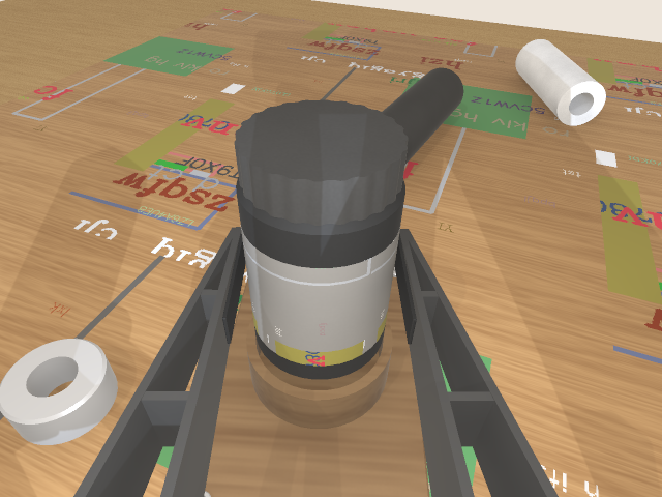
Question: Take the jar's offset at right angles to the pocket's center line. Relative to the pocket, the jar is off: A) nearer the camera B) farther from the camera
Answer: A

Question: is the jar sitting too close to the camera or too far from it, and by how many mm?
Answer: too close to the camera, 1 mm

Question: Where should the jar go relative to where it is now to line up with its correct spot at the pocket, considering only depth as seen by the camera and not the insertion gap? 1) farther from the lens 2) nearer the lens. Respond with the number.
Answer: 1
